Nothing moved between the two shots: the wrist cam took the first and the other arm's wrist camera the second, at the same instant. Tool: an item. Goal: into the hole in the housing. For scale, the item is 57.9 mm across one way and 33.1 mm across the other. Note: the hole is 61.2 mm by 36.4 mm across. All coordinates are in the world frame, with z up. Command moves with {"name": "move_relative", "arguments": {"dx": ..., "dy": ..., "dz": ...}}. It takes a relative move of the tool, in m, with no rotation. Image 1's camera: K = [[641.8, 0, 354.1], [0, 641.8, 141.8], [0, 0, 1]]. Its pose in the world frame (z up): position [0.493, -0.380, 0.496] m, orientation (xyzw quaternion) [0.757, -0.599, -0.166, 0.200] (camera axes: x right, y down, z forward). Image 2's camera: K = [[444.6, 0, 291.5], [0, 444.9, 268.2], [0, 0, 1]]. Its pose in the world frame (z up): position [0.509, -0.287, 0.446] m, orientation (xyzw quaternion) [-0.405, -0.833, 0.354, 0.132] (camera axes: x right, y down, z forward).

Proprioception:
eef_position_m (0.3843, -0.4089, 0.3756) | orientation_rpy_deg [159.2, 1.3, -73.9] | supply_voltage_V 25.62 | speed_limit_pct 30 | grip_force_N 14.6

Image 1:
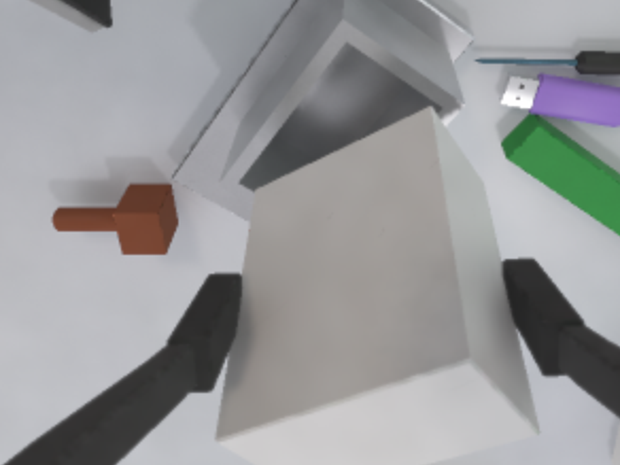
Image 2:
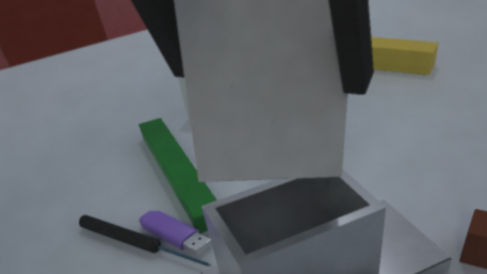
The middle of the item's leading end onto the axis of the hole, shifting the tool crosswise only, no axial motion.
{"name": "move_relative", "arguments": {"dx": -0.0009, "dy": 0.0102, "dz": 0.0000}}
